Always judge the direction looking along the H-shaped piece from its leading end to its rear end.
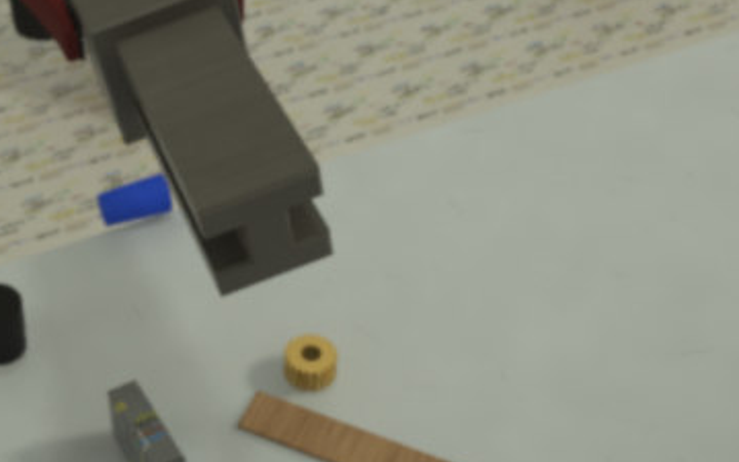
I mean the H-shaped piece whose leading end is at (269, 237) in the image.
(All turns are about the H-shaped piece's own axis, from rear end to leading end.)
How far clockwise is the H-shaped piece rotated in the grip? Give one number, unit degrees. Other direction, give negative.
-9.6
